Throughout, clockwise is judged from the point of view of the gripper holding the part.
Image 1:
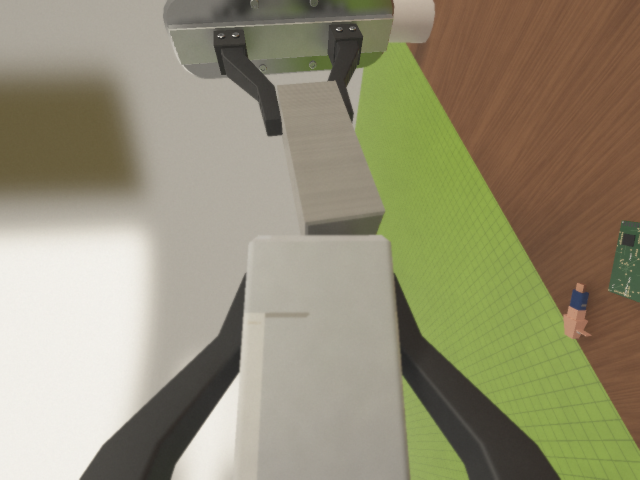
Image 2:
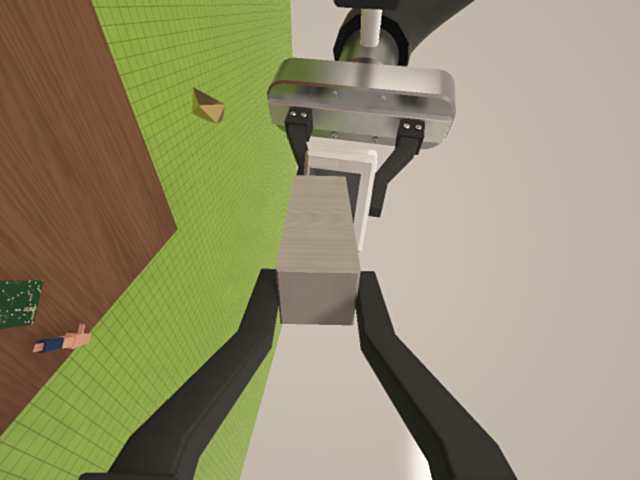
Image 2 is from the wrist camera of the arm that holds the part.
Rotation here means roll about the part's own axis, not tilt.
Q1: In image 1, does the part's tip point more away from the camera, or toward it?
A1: toward
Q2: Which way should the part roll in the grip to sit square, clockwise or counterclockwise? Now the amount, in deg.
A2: 0°
